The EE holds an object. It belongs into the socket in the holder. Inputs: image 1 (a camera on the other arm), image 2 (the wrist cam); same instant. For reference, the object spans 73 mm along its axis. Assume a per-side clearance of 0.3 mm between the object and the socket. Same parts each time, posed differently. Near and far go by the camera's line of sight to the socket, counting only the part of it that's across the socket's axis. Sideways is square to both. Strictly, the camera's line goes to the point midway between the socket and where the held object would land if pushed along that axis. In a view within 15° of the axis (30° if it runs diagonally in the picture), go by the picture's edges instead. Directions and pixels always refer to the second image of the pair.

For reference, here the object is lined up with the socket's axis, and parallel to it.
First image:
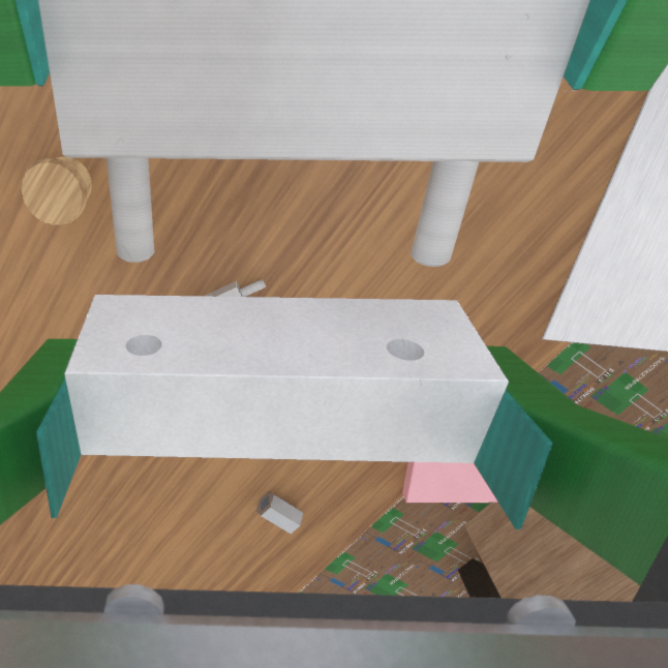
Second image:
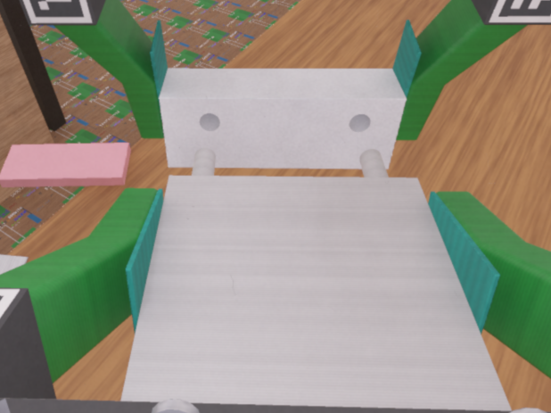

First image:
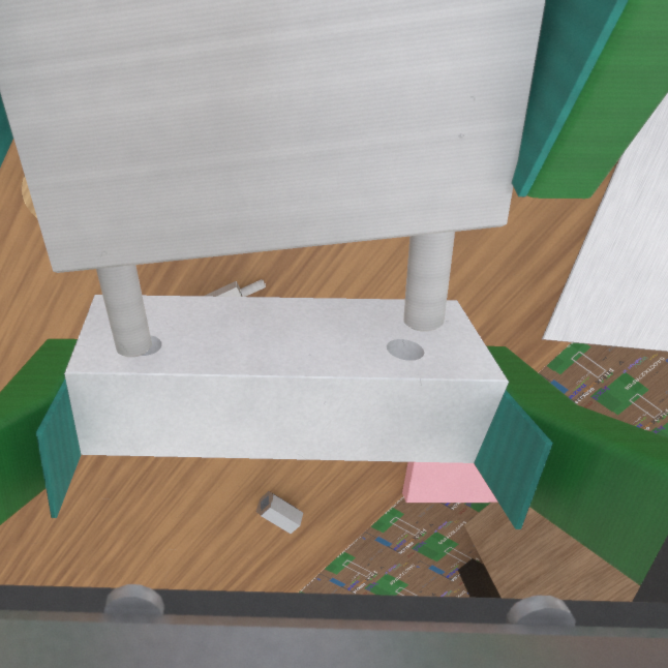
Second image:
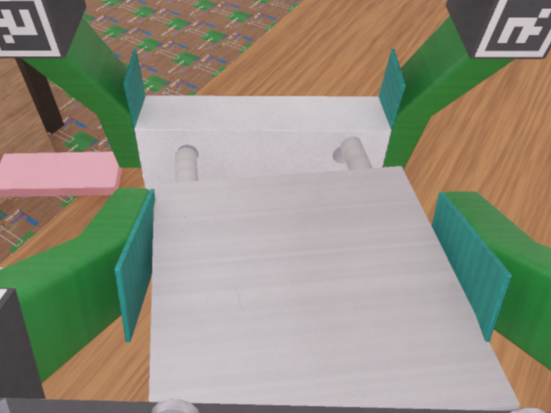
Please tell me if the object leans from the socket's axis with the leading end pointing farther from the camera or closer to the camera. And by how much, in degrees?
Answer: closer, 5°
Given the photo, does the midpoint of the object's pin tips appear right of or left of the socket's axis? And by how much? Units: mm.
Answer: right, 0.9 mm
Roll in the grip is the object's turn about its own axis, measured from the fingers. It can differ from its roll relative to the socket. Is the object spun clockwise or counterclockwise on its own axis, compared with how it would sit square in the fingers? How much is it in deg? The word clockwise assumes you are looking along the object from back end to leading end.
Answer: 0°
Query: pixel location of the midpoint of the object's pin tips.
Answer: [268, 149]

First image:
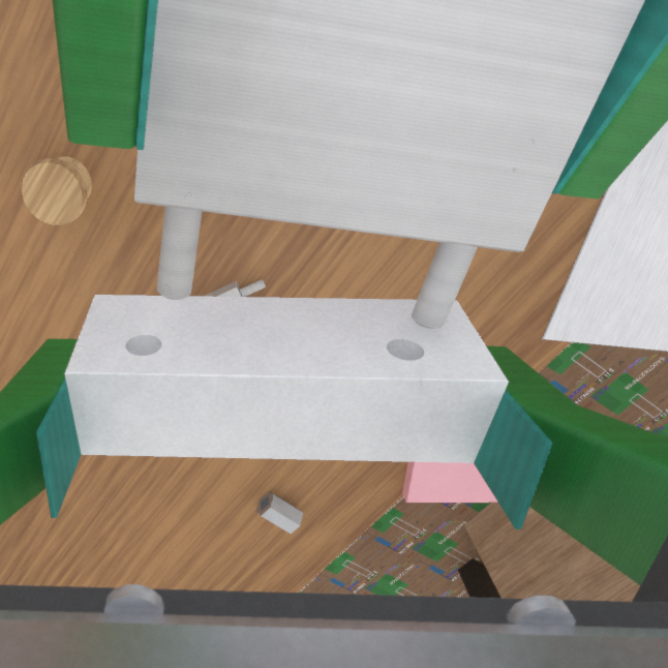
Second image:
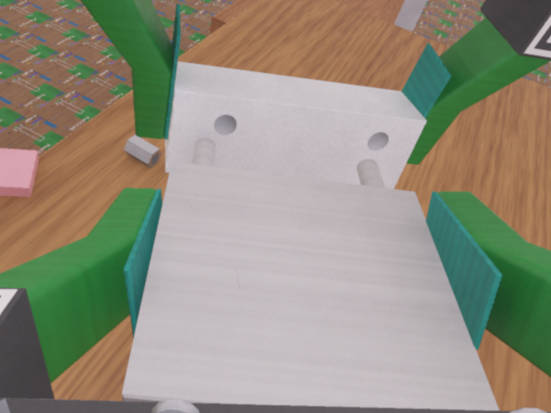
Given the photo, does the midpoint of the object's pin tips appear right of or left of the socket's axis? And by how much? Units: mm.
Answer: left, 6.5 mm
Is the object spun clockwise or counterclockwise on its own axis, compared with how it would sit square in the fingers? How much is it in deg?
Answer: clockwise, 8°
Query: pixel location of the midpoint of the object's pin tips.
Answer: [287, 155]

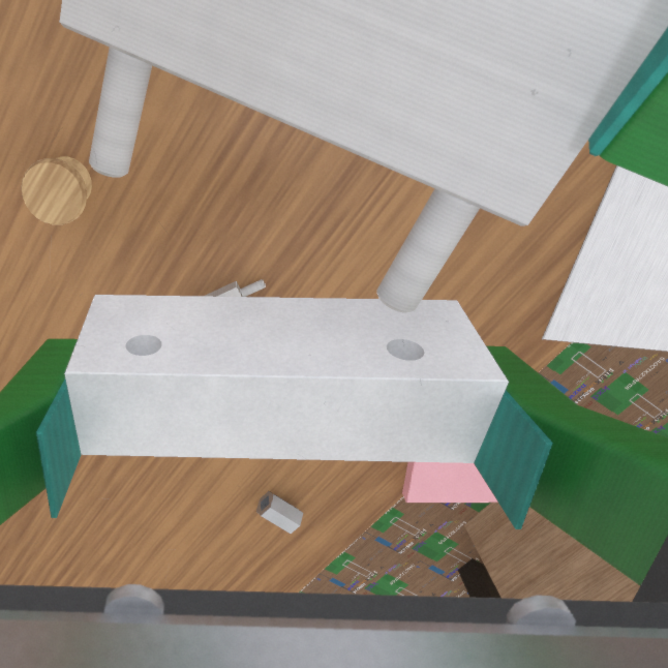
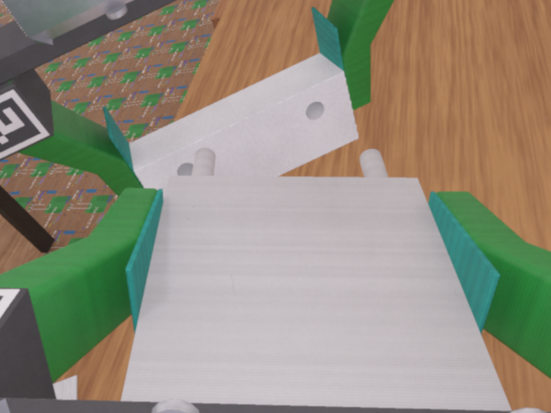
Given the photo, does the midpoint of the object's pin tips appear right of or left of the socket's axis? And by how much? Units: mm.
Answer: right, 6.4 mm
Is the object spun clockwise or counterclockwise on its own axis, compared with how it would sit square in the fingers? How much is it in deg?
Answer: 0°
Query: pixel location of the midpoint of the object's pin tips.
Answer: [287, 155]

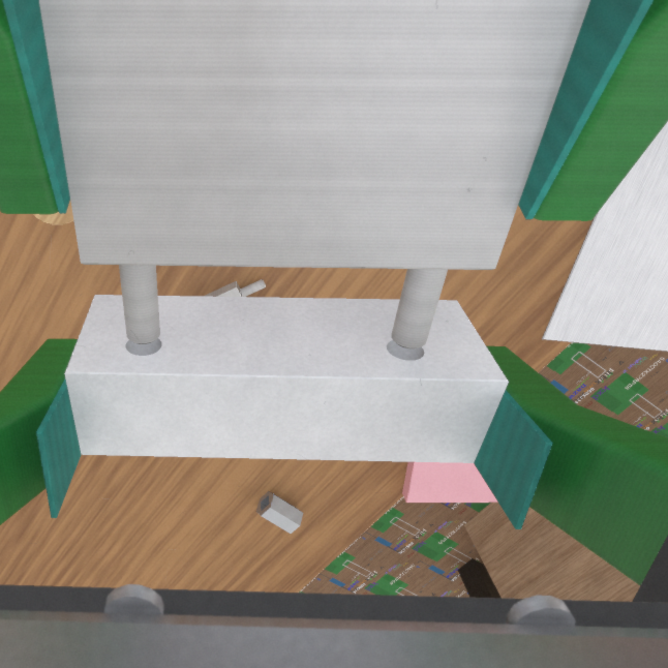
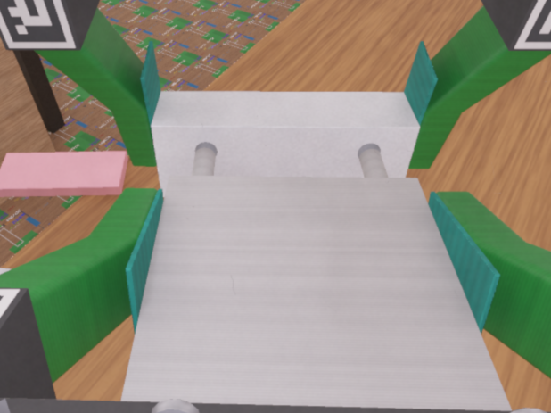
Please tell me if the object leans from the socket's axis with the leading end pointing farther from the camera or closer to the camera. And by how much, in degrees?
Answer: 0°
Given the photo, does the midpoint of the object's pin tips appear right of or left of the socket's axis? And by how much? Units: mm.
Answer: left, 0.1 mm
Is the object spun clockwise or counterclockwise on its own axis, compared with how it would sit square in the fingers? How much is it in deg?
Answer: 0°
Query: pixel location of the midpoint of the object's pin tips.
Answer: [287, 155]

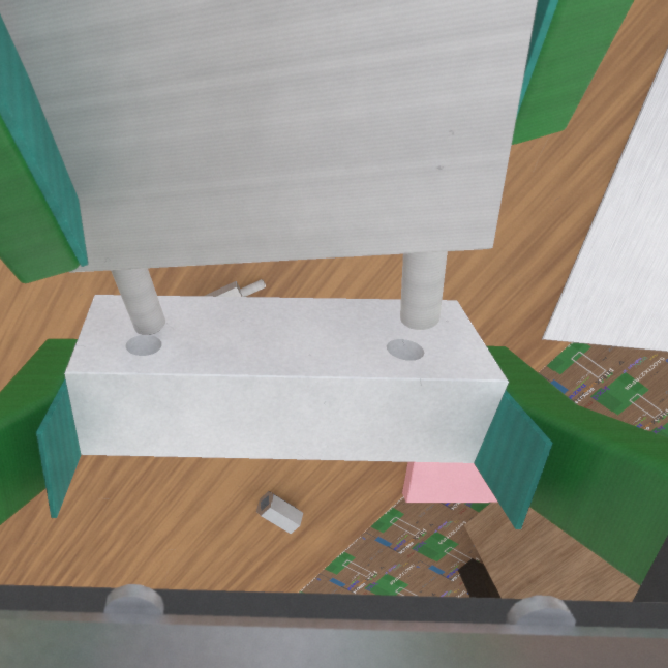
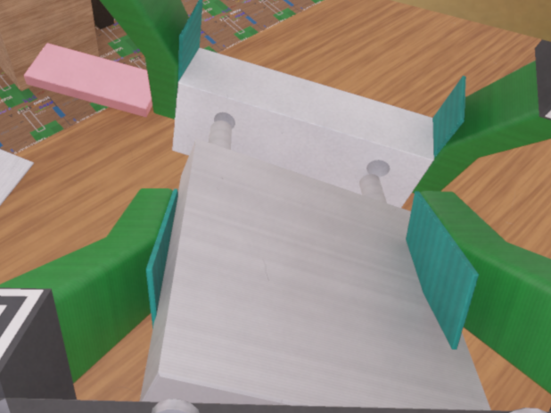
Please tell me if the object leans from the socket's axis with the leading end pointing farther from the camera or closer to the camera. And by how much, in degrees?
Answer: farther, 7°
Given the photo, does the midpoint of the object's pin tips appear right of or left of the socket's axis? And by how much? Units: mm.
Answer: 0.0 mm
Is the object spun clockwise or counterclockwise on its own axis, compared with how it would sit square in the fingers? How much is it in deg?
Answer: clockwise, 22°
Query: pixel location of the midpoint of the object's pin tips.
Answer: [297, 155]
